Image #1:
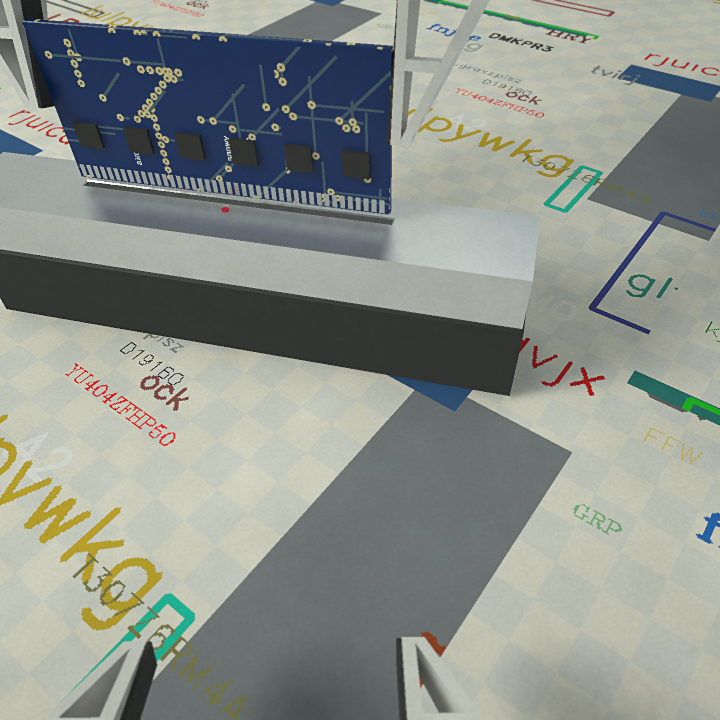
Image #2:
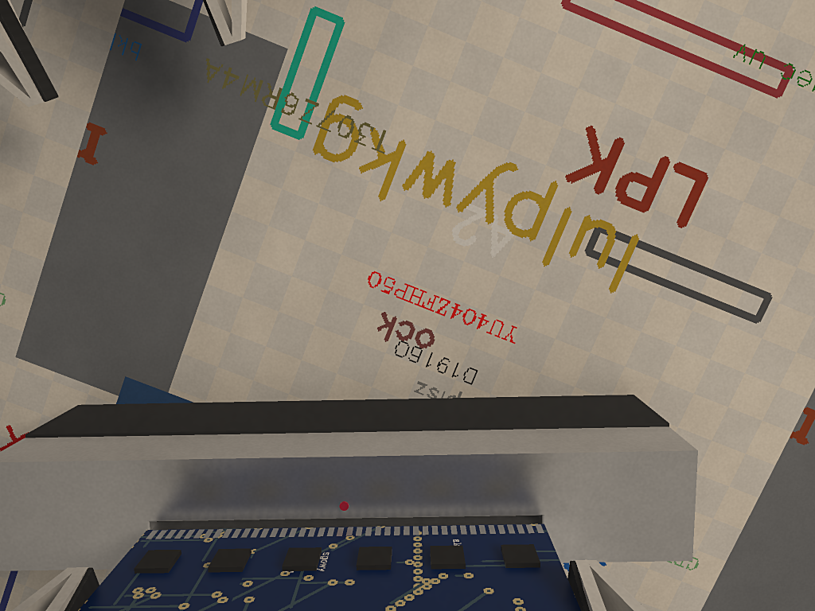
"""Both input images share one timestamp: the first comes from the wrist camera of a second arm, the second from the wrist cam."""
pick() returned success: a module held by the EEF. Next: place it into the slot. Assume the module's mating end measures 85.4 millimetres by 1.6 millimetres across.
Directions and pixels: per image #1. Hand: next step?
It's lined up and straight, so push it straight in.
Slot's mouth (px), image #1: (231, 201)
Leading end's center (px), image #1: (229, 193)
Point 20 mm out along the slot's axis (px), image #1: (217, 129)
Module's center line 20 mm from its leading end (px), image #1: (214, 120)
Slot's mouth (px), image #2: (345, 524)
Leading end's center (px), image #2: (344, 529)
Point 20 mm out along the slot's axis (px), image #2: (332, 578)
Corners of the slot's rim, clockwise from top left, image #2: (154, 522), (536, 516), (536, 526), (155, 531)
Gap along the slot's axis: 2.1 mm
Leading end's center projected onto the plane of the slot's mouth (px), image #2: (346, 524)
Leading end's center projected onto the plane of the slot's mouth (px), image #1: (231, 200)
